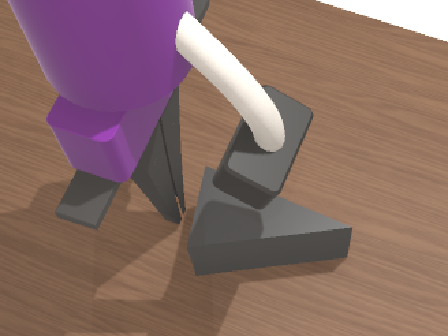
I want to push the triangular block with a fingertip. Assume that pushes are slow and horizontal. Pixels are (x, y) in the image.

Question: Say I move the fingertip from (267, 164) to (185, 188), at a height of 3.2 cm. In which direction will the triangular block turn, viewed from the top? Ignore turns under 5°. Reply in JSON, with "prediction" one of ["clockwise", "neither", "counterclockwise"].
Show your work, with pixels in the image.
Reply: In the image, it goes mostly left.
The center of mass is at (250, 228). Projected to the push's height, it's at (249, 222).
The push's line passes above the center of mass.
Pushing left, above the center of mass, turns it counterclockwise.
Answer: {"prediction": "counterclockwise"}
